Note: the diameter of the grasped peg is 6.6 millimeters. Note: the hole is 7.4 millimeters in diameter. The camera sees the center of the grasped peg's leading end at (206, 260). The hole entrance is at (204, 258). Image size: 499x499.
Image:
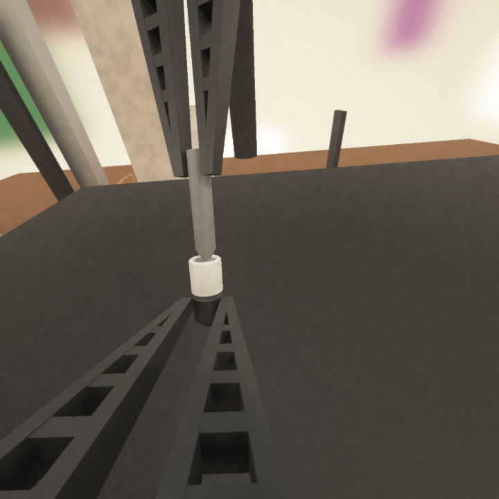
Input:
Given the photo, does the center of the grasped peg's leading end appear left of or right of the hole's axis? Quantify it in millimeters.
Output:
Right, 0.6 mm
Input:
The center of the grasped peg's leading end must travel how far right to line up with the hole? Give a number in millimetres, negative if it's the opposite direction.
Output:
-0.6
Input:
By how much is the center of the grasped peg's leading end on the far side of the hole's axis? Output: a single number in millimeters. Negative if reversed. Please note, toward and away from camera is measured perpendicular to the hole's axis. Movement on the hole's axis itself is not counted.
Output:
-2.4
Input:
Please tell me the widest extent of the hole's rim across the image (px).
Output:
22 px
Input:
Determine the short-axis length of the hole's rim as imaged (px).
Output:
6 px
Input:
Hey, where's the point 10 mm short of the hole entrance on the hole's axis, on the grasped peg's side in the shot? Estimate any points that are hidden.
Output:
(202, 229)
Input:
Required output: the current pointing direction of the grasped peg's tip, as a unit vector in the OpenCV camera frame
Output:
[0.03, 0.97, 0.26]
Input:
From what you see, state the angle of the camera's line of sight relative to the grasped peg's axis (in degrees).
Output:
73 degrees
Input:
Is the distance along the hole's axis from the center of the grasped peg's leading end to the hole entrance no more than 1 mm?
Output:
Yes
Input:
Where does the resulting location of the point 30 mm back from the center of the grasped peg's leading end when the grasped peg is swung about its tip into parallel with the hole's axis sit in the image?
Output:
(199, 163)
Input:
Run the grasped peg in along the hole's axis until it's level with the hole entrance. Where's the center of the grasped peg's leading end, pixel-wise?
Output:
(206, 260)
